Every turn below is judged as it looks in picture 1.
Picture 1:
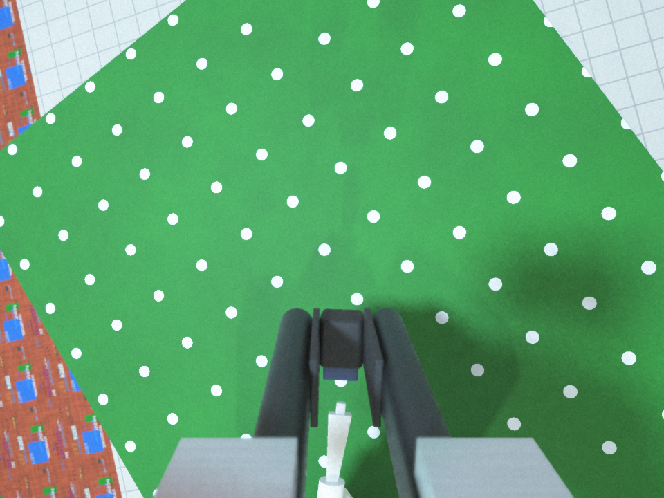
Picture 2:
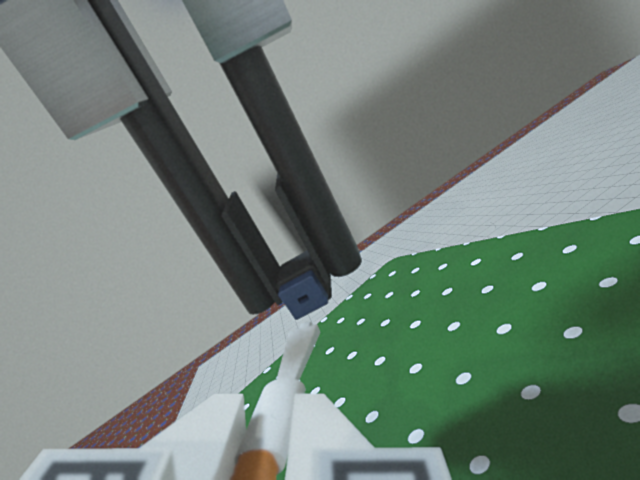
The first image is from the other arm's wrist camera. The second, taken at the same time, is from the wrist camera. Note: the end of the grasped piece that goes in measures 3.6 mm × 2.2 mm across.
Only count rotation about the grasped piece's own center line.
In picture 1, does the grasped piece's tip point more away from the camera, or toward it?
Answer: toward
